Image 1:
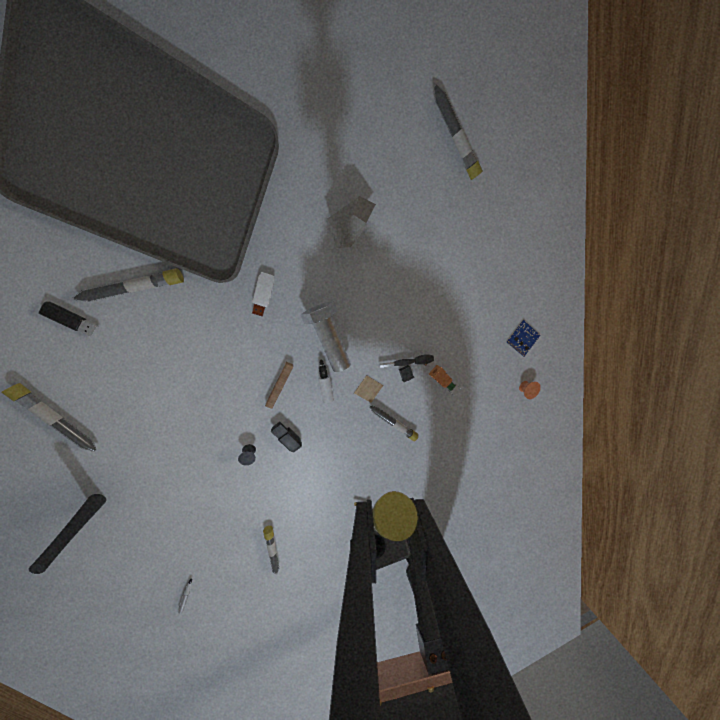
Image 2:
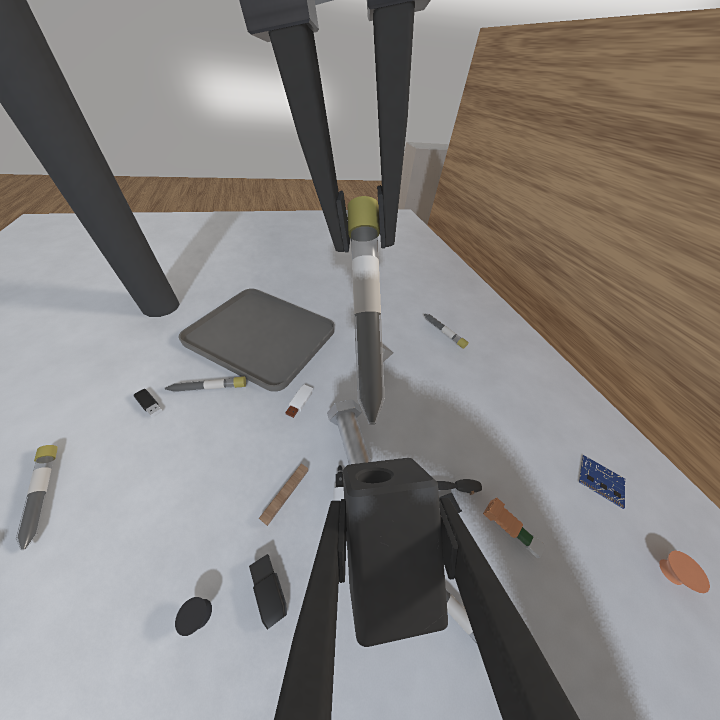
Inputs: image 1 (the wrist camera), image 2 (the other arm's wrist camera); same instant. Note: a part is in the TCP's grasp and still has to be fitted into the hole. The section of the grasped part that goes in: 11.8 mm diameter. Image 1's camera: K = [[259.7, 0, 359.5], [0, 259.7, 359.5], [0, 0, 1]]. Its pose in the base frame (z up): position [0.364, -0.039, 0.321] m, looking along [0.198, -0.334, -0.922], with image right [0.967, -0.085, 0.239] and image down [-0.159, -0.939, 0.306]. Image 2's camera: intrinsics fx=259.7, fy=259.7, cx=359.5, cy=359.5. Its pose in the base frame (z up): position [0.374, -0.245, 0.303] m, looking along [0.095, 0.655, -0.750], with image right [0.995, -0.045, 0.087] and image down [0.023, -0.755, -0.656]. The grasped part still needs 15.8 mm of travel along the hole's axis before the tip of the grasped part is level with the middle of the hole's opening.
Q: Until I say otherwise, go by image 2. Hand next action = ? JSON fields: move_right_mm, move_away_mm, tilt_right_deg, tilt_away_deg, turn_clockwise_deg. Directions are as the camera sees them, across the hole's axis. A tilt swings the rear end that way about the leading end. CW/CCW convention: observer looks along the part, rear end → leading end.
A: {"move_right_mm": -0.4, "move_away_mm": -14.9, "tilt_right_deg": -1, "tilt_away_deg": 0, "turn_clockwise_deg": 0}
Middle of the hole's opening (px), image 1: (376, 546)
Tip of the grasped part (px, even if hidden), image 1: (374, 519)
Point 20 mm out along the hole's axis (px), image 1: (378, 548)
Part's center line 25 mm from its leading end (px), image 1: (377, 518)
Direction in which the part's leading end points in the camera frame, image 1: [-0.02, 0.54, 0.84]
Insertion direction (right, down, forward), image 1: [0.00, 0.53, 0.85]
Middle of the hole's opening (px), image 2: (374, 474)
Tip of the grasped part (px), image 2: (372, 424)
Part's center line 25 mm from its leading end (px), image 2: (369, 366)
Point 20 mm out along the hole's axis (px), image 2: (371, 421)
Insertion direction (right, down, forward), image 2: [0.06, 1.00, -0.04]
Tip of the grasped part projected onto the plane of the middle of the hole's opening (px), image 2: (374, 460)
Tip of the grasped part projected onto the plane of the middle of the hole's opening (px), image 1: (373, 520)

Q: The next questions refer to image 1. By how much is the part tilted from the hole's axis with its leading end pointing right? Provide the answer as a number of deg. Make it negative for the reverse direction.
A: -1

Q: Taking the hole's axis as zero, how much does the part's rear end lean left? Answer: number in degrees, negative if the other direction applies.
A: -1

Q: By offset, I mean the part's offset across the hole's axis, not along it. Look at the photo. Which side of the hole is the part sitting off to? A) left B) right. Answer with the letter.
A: A
